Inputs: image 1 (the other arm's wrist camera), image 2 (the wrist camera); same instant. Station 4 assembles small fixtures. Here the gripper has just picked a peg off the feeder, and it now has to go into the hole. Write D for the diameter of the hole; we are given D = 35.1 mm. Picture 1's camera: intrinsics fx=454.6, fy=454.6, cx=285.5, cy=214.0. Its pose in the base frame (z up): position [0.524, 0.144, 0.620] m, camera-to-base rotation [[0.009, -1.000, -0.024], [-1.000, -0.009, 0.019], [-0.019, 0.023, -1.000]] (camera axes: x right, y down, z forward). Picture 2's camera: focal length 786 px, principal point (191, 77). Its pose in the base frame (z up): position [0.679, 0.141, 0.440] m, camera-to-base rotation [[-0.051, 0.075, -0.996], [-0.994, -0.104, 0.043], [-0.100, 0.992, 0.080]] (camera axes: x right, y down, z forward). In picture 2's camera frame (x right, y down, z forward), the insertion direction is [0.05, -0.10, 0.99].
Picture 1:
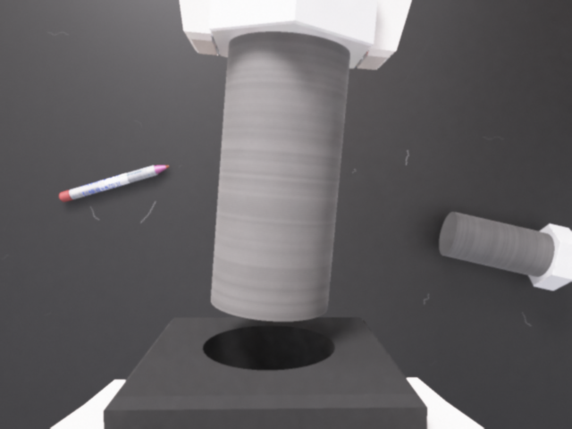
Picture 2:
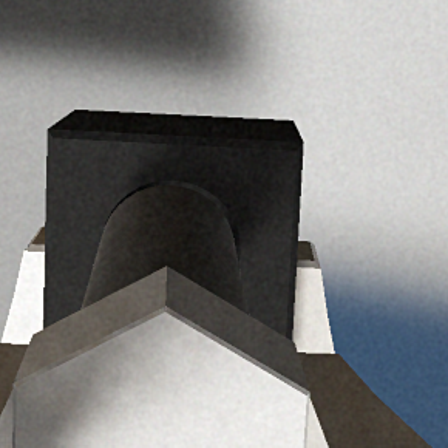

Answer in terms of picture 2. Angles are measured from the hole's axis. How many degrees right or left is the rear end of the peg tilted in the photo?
4° right.

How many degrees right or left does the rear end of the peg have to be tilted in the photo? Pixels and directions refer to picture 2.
4° left.

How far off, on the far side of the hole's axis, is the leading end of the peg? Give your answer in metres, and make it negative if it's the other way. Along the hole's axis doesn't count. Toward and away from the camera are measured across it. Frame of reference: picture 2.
-0.0031

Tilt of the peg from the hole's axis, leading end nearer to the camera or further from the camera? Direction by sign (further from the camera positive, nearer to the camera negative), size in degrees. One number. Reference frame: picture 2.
-1
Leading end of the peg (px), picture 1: (269, 302)
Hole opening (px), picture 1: (269, 344)
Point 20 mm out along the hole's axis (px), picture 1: (269, 270)
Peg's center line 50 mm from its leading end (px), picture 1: (284, 118)
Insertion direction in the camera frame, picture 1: [-0.01, 1.00, 0.05]
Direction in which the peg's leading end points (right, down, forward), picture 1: [-0.08, 0.99, 0.08]
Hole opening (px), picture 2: (170, 248)
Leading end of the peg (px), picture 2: (167, 250)
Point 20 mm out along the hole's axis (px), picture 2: (163, 277)
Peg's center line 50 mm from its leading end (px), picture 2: (163, 352)
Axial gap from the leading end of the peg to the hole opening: 0.0107 m
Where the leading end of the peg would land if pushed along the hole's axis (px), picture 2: (171, 236)
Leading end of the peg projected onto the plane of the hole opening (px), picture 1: (269, 340)
